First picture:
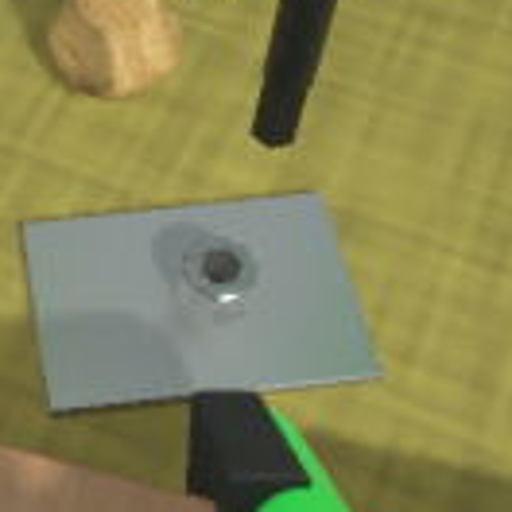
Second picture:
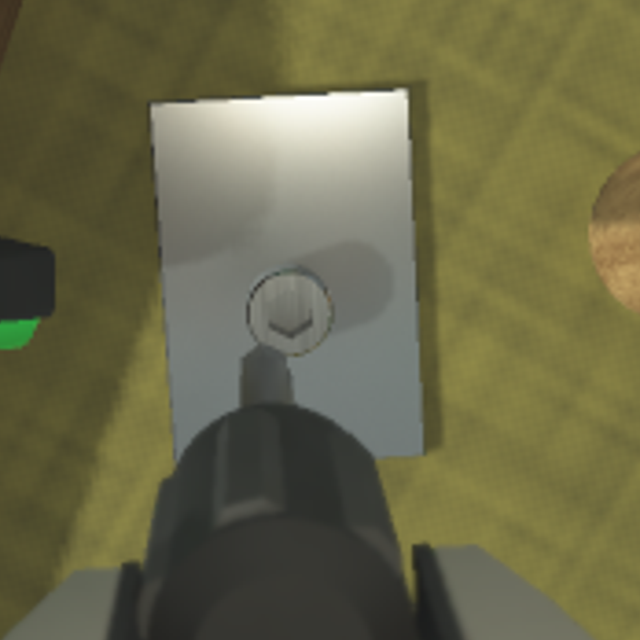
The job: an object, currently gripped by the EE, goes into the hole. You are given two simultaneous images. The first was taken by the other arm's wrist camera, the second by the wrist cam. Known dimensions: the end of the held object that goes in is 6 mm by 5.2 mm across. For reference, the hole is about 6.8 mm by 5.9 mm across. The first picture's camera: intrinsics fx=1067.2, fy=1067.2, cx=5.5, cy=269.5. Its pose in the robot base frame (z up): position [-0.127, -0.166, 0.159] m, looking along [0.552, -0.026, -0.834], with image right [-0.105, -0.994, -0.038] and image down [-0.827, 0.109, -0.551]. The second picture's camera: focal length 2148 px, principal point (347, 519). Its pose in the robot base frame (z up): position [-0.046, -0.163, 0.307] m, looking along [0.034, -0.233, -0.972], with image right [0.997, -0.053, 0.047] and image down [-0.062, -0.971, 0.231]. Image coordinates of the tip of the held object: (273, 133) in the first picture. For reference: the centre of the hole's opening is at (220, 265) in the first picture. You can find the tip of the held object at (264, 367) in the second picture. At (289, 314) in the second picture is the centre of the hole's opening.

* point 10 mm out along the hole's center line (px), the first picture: (229, 226)
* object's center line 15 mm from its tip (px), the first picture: (296, 43)
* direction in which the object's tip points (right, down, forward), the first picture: [0.04, 0.55, 0.83]
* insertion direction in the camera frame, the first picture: [0.04, 0.55, 0.83]
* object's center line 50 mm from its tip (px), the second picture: (270, 453)
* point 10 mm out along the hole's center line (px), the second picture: (291, 325)
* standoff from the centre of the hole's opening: 34.4 mm
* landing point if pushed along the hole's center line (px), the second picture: (262, 325)
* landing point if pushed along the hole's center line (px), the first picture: (234, 285)

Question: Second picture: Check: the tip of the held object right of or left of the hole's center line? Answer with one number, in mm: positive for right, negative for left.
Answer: -3.6

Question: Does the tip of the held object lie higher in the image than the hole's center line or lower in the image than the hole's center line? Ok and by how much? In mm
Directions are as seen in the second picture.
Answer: lower, 1.4 mm

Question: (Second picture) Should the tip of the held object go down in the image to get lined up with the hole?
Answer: no

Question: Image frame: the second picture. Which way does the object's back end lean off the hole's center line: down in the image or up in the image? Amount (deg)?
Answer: 0°
